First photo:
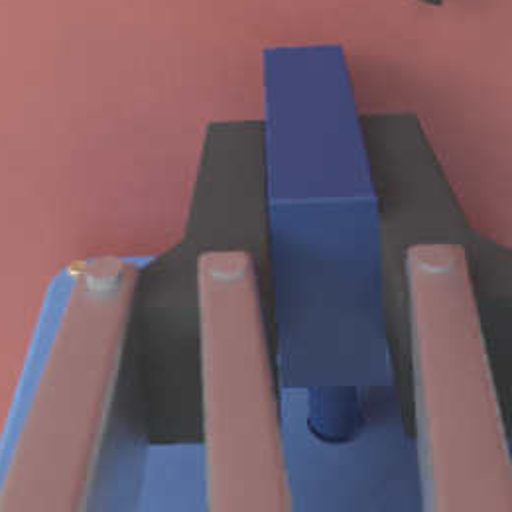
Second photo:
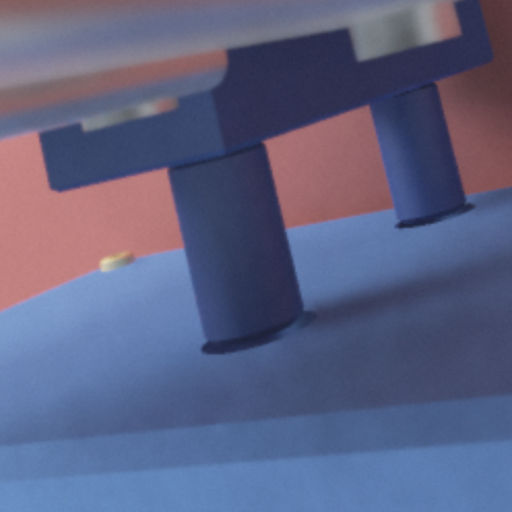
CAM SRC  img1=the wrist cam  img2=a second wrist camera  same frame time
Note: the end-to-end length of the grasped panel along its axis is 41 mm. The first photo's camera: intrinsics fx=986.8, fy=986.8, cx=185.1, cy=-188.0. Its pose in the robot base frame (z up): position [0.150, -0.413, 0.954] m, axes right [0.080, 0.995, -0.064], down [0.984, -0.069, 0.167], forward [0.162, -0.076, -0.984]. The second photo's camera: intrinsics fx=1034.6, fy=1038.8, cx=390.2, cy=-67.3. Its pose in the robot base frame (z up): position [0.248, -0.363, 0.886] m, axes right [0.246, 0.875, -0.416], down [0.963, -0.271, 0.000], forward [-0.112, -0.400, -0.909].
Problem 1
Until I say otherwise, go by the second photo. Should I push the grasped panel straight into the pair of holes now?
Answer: Yes. It's lined up and straight, so slide it straight in.
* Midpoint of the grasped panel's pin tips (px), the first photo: (325, 343)
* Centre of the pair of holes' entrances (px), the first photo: (326, 344)
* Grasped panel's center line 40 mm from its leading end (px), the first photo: (311, 117)
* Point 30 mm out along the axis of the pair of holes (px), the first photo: (316, 176)
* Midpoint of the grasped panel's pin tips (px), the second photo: (359, 262)
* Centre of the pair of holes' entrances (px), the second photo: (362, 263)
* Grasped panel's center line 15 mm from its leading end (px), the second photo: (317, 89)
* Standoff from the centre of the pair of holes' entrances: 0.2 mm
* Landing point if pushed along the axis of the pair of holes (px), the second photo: (360, 264)
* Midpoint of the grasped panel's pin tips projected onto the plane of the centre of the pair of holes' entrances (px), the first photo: (325, 344)
